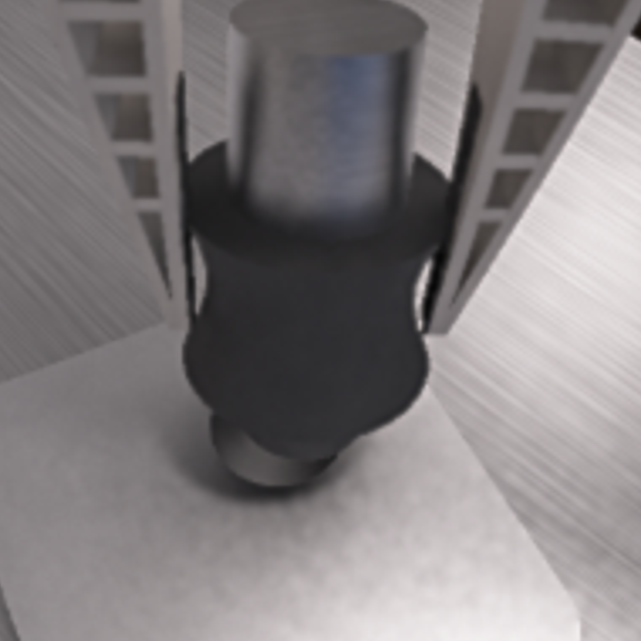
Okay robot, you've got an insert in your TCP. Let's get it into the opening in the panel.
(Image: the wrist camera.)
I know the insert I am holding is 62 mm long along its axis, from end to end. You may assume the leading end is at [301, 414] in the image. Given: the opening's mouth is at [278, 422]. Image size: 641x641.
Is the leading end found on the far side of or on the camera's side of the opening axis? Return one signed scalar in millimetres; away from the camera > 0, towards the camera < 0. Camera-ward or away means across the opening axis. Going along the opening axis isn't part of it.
-1.9
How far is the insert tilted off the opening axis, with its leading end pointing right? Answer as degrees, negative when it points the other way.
-0.1
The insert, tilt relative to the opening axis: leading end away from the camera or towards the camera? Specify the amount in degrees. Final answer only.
18.0 degrees towards
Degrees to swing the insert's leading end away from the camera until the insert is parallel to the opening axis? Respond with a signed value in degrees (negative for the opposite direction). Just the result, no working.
18.0
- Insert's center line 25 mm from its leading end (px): [311, 282]
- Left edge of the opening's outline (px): [209, 418]
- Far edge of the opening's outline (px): [282, 363]
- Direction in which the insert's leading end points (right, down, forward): [-0.04, 0.87, 0.50]
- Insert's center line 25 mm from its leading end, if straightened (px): [309, 326]
